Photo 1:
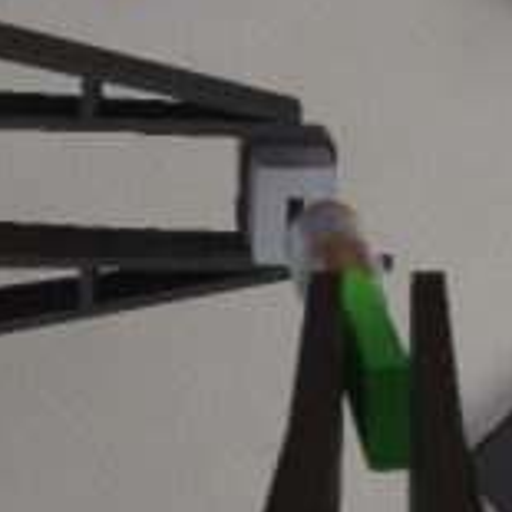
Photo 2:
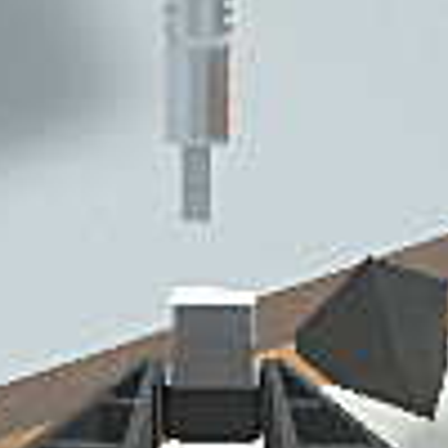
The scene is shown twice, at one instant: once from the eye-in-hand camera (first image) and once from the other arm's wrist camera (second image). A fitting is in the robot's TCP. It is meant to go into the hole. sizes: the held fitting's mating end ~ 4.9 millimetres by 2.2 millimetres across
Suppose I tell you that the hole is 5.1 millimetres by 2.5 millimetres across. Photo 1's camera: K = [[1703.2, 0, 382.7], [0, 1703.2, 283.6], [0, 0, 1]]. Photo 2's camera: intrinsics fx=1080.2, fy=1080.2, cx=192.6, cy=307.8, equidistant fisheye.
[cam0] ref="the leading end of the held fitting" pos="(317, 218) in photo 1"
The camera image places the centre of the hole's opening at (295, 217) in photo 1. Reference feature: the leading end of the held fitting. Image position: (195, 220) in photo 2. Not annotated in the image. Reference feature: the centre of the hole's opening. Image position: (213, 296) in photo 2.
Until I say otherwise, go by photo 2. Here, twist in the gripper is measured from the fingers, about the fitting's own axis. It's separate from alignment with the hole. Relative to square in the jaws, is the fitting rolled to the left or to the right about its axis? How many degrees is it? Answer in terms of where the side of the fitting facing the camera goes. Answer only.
0 deg
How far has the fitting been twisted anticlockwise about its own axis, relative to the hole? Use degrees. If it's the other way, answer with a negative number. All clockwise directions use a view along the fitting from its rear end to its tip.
3
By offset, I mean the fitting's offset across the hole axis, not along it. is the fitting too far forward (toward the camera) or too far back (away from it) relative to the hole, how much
too far back, 1.7 mm
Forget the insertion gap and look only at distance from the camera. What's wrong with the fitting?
Too far from the camera.
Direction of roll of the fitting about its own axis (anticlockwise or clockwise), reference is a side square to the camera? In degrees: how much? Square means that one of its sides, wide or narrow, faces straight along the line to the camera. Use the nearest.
Can't tell exactly from this view: probably between 36 deg clockwise and 36 deg anticlockwise. A closer look or another angle would help.
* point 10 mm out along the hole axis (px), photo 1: (301, 236)
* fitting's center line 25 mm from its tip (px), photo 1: (337, 273)
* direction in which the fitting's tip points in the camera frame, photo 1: [-0.13, -0.29, 0.95]
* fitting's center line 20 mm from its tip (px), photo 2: (196, 102)
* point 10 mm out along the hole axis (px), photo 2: (214, 237)
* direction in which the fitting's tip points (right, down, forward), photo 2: [-0.01, 0.98, 0.21]
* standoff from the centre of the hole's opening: 12.7 mm
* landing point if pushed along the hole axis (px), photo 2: (194, 293)
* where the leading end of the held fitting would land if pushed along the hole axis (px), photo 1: (308, 194)
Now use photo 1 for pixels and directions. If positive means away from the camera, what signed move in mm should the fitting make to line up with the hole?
+2.4 mm
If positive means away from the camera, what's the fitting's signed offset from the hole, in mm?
-2.4 mm
